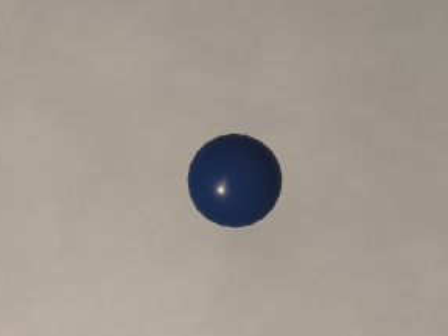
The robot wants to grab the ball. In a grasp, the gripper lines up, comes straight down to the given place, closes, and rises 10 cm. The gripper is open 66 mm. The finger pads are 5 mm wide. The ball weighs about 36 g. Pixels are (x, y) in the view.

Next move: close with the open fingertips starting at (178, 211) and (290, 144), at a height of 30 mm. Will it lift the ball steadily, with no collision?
Yes.
